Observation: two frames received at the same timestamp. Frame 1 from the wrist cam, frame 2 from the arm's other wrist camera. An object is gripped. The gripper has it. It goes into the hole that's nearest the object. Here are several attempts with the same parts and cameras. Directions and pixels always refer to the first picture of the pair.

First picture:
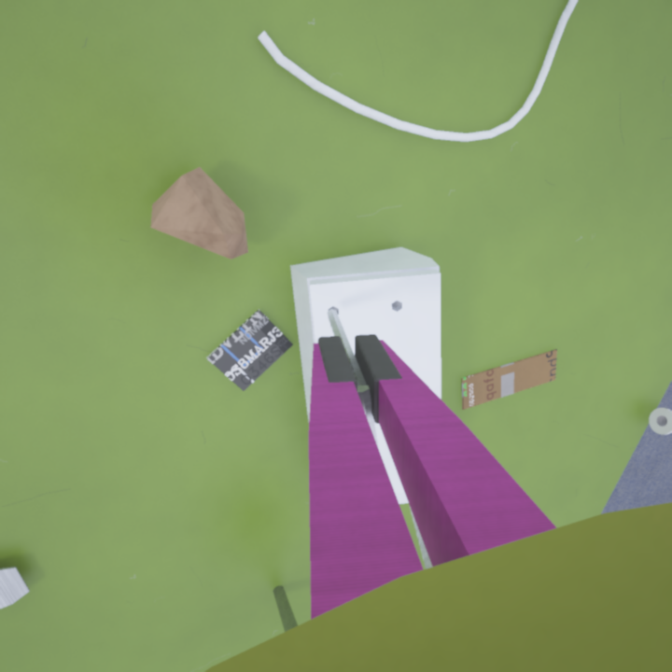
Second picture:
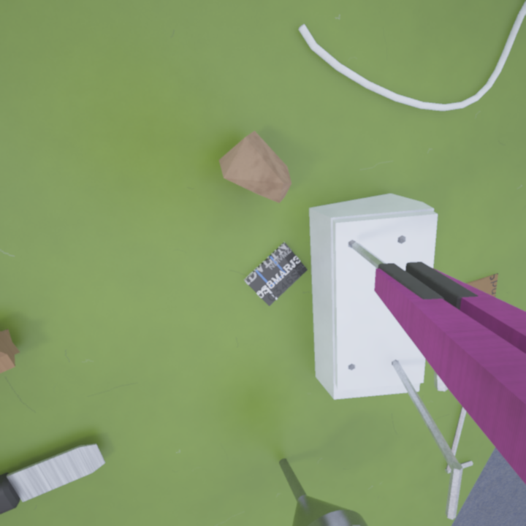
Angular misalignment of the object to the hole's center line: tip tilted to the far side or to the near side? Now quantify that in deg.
5° to the far side

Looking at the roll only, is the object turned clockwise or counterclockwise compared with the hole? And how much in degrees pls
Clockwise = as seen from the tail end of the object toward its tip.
5° counterclockwise

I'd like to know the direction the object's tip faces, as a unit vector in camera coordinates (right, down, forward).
[-0.10, -0.29, 0.95]

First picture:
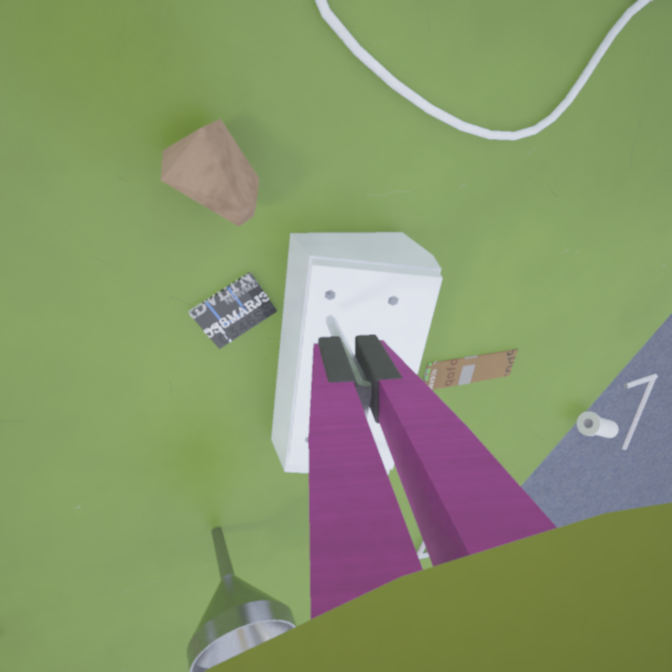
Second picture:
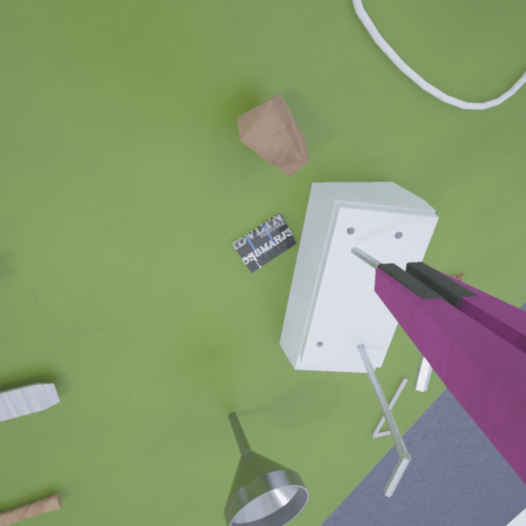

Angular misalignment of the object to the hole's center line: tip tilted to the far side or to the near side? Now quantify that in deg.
16° to the far side

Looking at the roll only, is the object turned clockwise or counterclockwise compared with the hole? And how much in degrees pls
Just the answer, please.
1° clockwise

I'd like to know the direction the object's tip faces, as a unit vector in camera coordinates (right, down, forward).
[-0.11, -0.25, 0.96]

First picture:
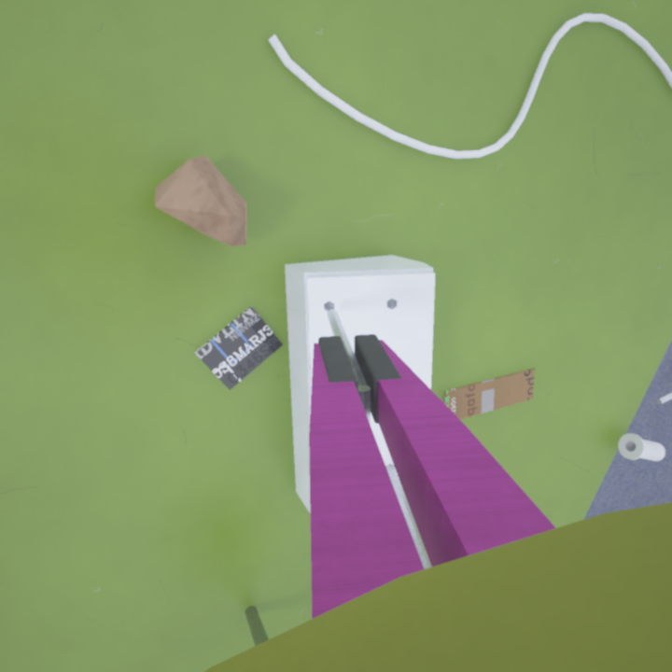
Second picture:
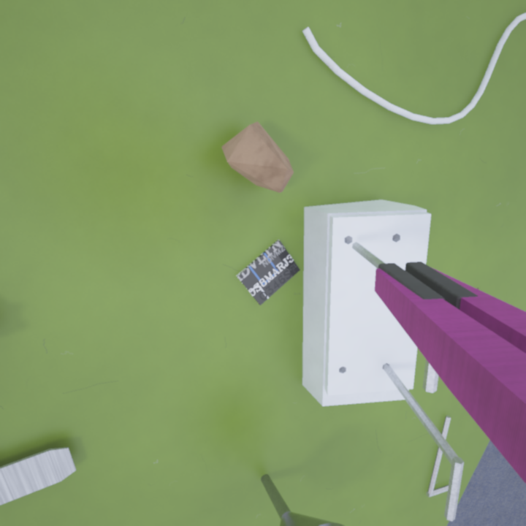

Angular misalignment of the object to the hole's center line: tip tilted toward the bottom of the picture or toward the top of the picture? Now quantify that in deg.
0°

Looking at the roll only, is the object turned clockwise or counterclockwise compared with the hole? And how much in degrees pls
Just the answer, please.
0°

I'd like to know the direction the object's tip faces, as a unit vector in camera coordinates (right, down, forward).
[-0.10, -0.29, 0.95]

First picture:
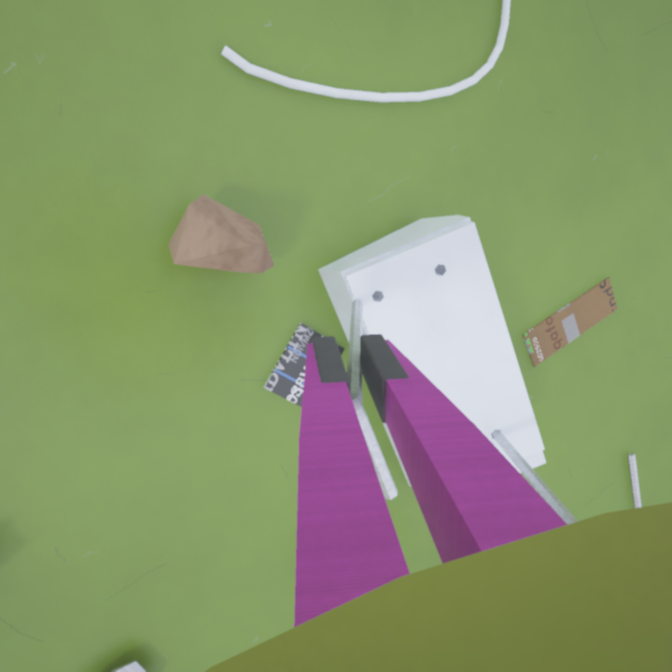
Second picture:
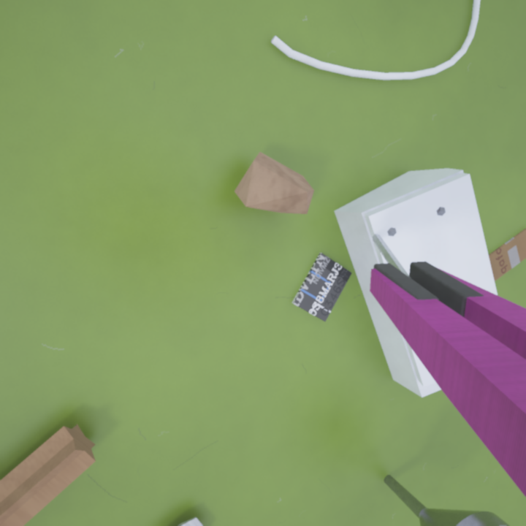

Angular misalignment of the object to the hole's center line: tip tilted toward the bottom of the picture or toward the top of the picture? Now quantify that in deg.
5° up

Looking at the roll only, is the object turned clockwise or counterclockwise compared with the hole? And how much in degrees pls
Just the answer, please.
1° clockwise

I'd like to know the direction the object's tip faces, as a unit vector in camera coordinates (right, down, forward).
[0.05, -0.37, 0.93]
